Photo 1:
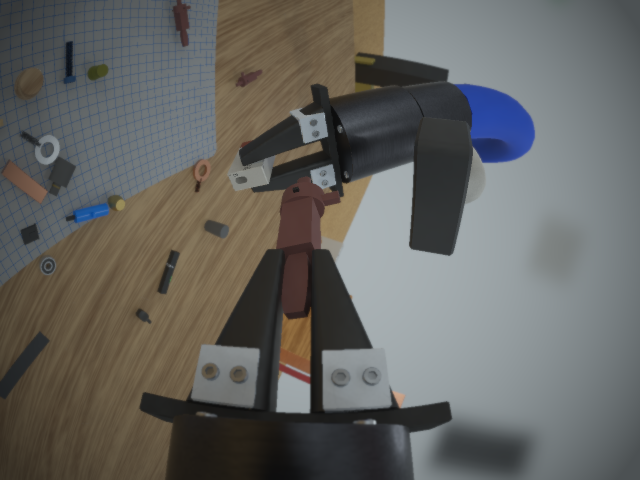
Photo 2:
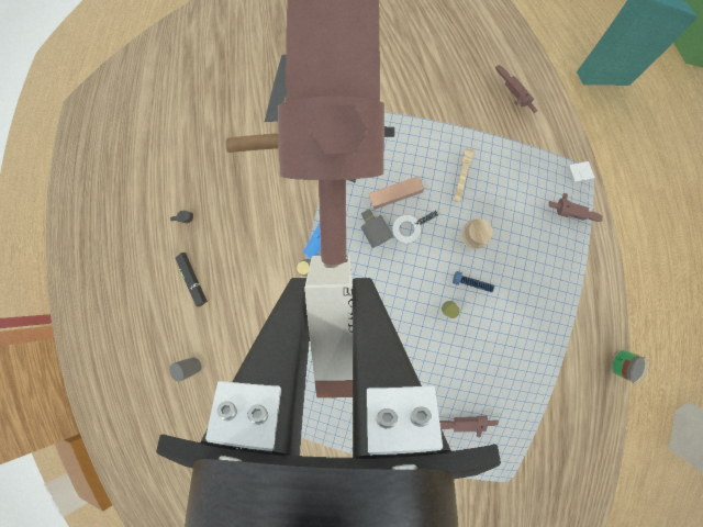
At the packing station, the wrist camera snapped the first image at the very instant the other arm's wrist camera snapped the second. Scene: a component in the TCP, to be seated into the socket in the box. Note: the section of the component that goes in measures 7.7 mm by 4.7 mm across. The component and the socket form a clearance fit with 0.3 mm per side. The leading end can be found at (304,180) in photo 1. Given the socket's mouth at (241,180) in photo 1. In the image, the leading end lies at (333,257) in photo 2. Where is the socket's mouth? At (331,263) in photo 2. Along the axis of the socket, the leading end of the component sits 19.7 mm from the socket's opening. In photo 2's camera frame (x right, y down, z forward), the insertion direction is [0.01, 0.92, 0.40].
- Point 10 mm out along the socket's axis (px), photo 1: (237,188)
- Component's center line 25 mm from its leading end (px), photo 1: (302,208)
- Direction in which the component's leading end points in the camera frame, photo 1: [-0.01, -0.70, 0.72]
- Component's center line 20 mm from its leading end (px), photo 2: (331,148)
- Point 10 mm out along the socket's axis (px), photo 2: (330,235)
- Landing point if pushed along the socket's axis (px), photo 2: (336,341)
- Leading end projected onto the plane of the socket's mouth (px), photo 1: (305,163)

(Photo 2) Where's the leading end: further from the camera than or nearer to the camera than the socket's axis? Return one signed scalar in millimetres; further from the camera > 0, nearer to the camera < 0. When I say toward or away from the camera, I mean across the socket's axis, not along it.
-43

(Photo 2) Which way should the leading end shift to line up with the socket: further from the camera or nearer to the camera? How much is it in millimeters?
43 mm further

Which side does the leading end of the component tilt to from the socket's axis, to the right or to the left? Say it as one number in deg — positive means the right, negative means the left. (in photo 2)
-1

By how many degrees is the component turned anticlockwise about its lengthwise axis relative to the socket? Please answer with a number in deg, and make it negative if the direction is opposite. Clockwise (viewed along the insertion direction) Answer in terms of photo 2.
5

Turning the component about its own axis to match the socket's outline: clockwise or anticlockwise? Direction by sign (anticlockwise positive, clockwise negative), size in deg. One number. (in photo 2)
-5

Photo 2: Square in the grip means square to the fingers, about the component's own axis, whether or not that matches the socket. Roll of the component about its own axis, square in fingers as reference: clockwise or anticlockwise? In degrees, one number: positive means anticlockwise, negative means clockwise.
16

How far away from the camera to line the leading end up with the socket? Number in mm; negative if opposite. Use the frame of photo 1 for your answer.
23

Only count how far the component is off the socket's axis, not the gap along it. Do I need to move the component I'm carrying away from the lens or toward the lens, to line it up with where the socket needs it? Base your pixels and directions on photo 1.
I need to move it away from the lens.
